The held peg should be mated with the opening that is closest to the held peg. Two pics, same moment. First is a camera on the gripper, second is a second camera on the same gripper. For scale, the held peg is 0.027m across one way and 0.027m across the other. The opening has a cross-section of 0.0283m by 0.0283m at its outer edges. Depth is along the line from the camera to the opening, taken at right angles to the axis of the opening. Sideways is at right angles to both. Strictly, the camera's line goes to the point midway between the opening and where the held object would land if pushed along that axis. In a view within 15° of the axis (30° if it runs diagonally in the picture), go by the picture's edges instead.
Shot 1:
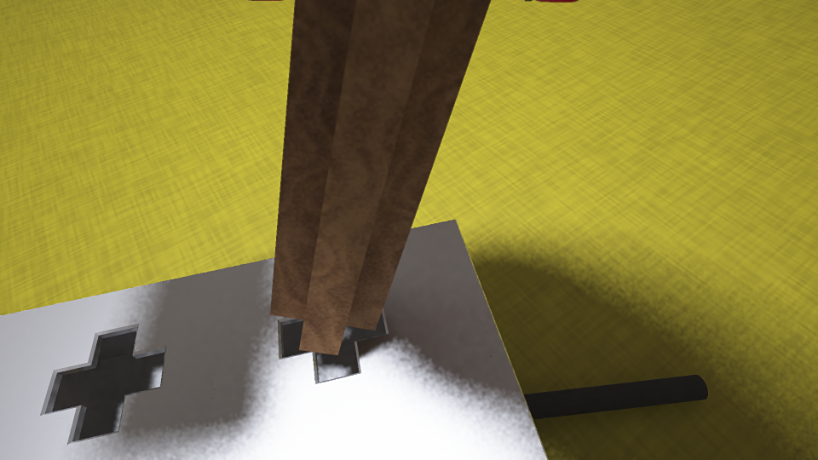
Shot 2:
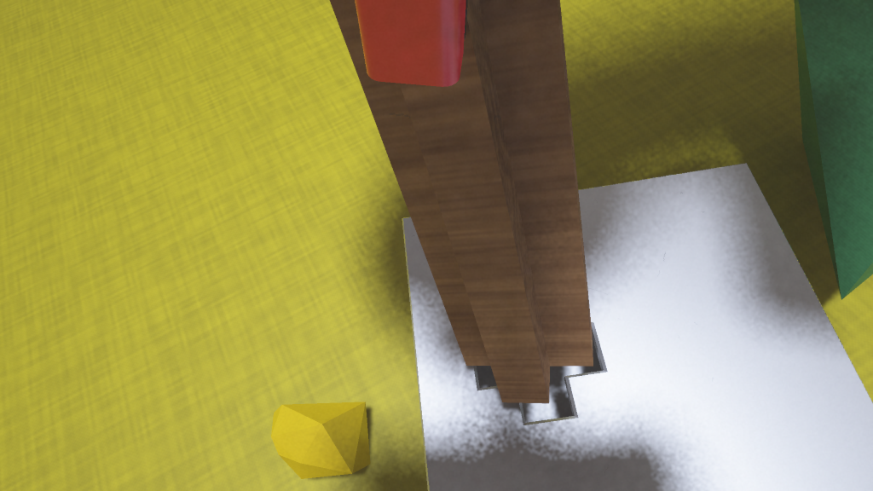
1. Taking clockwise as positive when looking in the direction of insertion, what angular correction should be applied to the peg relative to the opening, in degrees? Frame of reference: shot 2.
-13°

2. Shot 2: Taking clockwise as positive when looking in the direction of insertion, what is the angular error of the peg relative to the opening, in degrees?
13°

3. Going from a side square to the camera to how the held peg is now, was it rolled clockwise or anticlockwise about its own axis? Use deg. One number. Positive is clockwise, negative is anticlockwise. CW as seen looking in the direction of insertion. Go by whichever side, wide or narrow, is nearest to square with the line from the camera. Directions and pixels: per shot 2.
+13

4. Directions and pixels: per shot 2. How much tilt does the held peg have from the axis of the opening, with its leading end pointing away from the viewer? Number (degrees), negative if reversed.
-17

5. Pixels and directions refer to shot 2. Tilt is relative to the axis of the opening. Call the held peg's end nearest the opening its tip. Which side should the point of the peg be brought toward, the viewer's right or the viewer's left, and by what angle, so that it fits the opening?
The viewer's left, 13°

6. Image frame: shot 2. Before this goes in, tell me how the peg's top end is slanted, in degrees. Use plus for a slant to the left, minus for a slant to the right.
+13°

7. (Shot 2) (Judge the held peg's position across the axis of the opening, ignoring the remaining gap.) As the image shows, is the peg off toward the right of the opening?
No

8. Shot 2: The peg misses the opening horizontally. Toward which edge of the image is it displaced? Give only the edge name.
left

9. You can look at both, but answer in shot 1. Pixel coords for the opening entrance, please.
(332, 326)

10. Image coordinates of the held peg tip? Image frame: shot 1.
(326, 308)

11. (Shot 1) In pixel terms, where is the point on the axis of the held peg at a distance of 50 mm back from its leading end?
(360, 148)

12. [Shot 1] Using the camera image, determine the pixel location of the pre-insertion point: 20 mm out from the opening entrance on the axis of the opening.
(315, 289)

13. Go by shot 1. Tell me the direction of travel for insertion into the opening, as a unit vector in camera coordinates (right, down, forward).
[0.06, 0.62, 0.79]

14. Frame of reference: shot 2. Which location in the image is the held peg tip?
(528, 347)

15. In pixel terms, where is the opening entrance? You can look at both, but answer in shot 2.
(536, 355)

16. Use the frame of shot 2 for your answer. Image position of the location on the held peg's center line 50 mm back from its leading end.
(484, 157)

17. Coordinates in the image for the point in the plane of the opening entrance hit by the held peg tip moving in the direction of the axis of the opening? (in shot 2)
(527, 356)

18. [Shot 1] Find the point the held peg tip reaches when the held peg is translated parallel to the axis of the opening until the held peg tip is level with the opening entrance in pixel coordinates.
(331, 319)
